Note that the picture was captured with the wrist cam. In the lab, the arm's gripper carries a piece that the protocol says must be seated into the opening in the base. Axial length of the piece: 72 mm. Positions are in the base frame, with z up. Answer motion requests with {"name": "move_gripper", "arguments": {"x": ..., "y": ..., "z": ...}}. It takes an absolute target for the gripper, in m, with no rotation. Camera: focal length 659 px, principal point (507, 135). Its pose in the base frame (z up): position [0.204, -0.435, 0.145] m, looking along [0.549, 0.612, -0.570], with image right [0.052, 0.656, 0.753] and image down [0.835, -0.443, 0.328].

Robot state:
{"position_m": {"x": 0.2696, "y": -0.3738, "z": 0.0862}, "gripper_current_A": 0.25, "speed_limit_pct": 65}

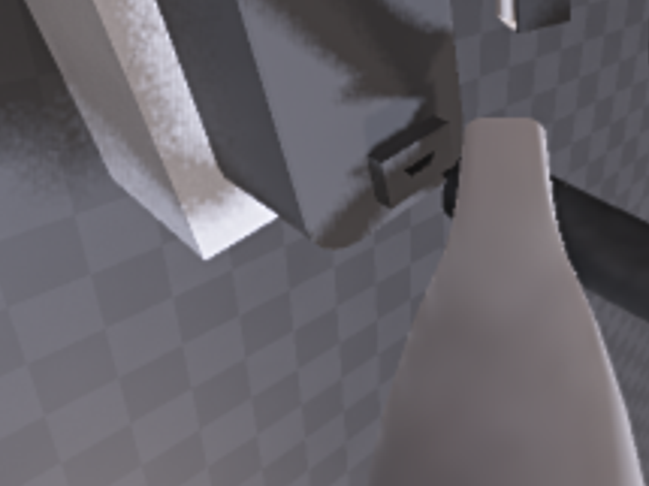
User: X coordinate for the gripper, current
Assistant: 0.2696
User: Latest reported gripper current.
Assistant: 0.25 A
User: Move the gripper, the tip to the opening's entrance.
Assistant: {"name": "move_gripper", "arguments": {"x": 0.2683, "y": -0.3769, "z": 0.0826}}
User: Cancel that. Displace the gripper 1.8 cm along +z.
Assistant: {"name": "move_gripper", "arguments": {"x": 0.2696, "y": -0.3738, "z": 0.1042}}
